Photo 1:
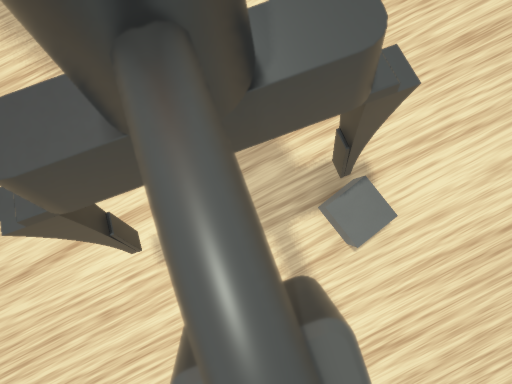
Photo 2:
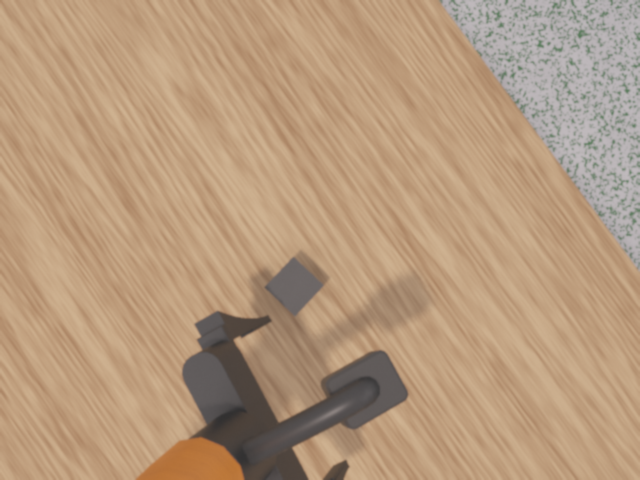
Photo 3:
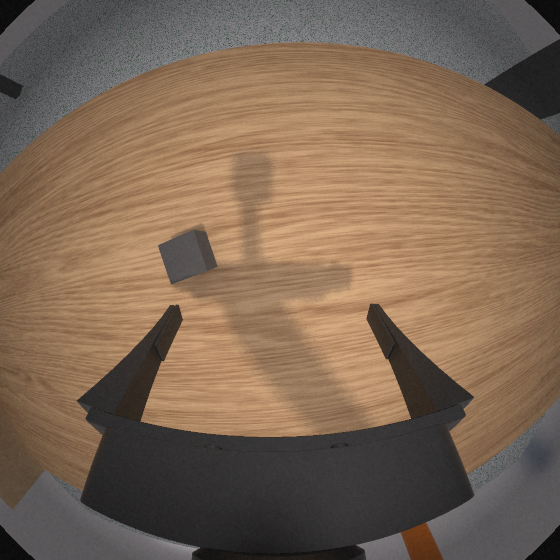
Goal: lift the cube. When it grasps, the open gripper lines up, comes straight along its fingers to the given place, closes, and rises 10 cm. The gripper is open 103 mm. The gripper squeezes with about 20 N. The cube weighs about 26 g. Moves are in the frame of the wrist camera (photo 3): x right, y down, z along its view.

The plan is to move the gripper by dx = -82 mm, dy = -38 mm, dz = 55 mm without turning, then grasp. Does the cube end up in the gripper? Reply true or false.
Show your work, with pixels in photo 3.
Open fingertips: (126, 257) and (236, 253)
Their height above the table: 8 mm
Way in: clear.
The fingers overlap it by 26 mm from their tips.
Width at the pads: 30 mm
Once gripped, the pads press on it head-on.
Weight: about 26 g
Center of mass: (189, 256)
The pads can hold that.
Answer: true
